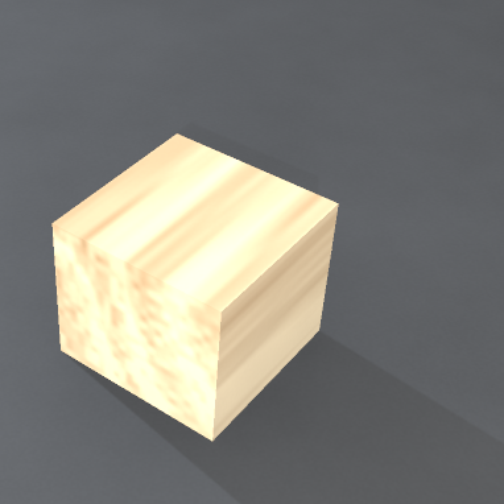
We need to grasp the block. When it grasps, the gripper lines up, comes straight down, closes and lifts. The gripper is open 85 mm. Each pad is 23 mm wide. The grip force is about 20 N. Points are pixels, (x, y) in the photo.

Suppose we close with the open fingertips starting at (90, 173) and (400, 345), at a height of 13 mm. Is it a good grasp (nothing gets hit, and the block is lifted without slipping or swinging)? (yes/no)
yes
